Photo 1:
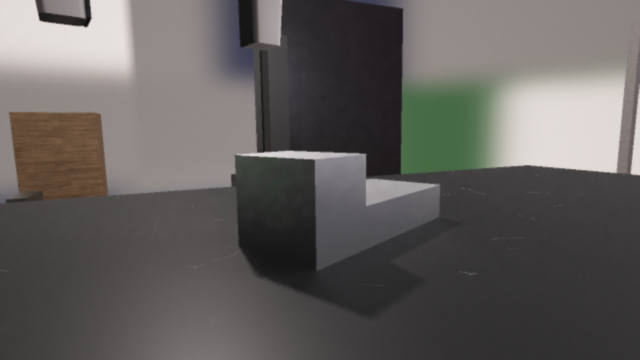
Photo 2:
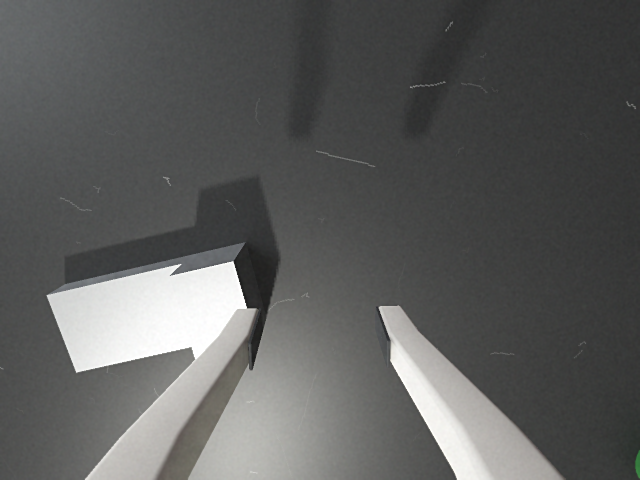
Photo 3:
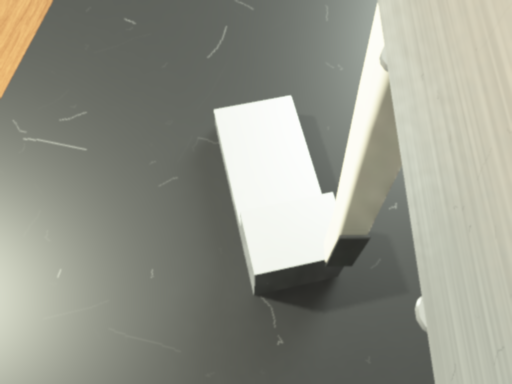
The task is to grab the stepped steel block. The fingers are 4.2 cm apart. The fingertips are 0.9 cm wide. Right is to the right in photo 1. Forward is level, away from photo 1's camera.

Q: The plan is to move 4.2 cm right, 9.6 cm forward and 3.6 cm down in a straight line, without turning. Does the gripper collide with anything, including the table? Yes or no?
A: No
